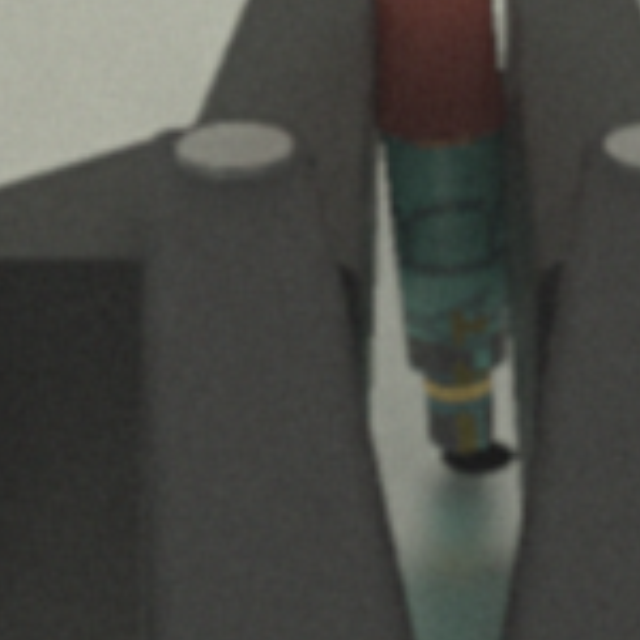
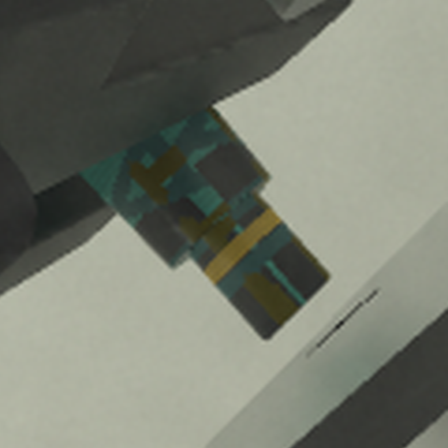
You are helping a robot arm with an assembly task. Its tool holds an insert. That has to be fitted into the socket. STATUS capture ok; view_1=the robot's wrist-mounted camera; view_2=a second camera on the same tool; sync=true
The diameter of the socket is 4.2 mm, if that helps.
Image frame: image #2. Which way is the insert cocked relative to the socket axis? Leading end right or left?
right
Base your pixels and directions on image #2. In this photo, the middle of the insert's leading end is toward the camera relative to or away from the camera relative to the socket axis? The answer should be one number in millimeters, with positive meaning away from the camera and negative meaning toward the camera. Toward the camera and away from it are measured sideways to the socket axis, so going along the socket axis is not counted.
-0.1
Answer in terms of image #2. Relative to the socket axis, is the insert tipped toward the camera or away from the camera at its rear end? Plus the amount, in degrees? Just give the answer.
0.9 deg away
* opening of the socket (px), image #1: (477, 456)
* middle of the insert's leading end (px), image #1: (461, 435)
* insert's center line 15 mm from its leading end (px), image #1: (445, 180)
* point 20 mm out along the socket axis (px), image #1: (471, 115)
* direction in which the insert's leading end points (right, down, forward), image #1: [0.06, 0.96, 0.27]
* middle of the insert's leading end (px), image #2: (299, 309)
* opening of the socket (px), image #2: (342, 321)
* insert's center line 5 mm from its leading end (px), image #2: (219, 219)
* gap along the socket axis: 1.6 mm
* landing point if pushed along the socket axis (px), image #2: (323, 339)
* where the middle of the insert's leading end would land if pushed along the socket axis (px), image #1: (462, 461)
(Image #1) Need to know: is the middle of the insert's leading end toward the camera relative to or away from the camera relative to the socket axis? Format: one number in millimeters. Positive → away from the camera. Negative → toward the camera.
-0.6
